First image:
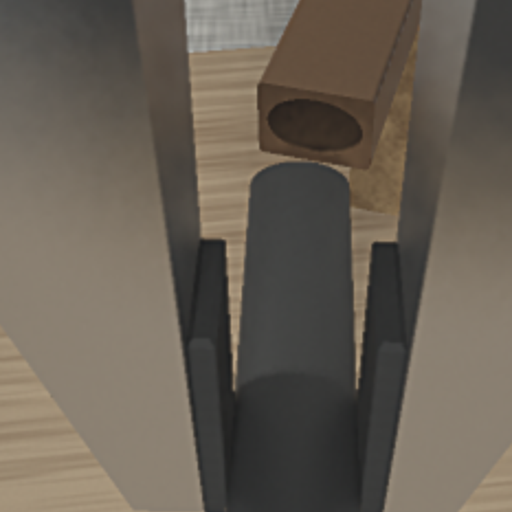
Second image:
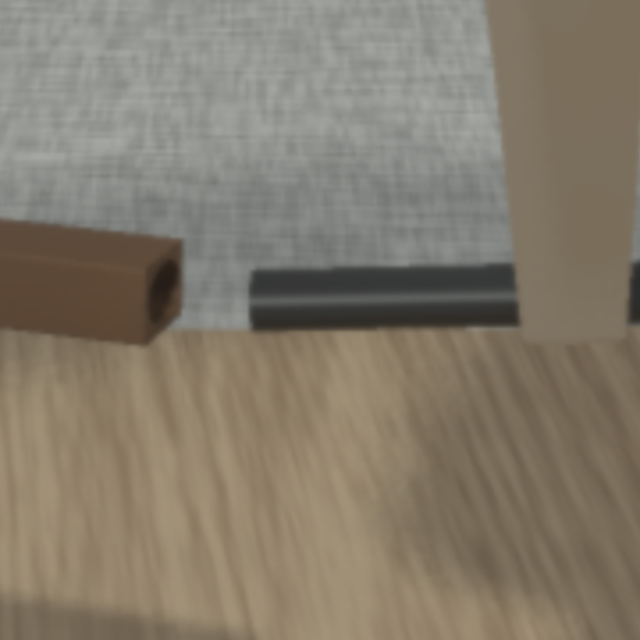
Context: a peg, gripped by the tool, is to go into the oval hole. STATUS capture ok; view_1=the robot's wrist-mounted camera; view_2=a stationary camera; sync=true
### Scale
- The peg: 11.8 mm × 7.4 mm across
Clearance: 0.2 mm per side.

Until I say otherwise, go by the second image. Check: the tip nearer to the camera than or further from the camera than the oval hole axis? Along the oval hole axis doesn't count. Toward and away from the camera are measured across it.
Further

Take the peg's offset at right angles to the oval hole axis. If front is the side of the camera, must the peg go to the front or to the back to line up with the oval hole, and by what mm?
To the front, 1.1 mm.

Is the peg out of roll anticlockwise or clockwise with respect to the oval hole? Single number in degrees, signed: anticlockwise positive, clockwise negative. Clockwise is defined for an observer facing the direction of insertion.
0.0

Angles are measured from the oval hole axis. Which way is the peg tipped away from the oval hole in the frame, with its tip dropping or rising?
dropping

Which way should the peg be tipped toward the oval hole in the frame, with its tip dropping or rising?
rising

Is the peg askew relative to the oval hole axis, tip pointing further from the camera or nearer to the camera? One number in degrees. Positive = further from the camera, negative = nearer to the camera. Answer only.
-12.6

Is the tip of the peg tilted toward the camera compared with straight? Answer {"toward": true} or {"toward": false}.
{"toward": true}
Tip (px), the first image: (299, 187)
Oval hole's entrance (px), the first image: (314, 127)
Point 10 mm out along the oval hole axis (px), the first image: (293, 178)
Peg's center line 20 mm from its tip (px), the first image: (297, 305)
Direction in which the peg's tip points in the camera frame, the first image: [0.02, -0.77, 0.63]
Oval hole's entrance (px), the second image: (164, 292)
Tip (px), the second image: (252, 300)
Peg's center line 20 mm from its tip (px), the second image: (414, 297)
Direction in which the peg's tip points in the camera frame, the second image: [-0.98, 0.02, 0.21]
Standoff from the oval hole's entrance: 11.2 mm
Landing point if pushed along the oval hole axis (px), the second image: (166, 290)
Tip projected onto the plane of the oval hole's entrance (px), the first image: (323, 129)
